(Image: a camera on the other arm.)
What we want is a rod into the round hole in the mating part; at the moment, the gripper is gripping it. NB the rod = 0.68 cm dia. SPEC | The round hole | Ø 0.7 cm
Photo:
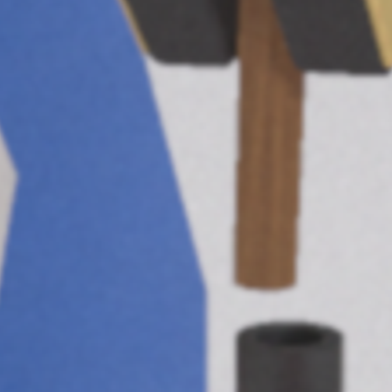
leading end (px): (264, 282)
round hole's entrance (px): (289, 335)
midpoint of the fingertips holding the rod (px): (241, 13)
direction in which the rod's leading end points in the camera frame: [-0.03, 0.95, 0.30]
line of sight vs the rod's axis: 74°
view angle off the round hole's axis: 73°
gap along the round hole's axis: 3.9 mm
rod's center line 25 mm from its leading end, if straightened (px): (265, 37)
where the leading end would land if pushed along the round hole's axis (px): (264, 318)

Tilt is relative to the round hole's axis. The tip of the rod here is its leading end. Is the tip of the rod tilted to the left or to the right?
The tip is tilted to the left.

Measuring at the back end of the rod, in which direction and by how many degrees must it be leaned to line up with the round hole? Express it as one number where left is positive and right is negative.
+2°

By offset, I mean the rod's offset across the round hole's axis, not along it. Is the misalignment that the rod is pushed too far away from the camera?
Yes

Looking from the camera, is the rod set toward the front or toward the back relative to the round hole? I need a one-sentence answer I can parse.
It is set toward the back.
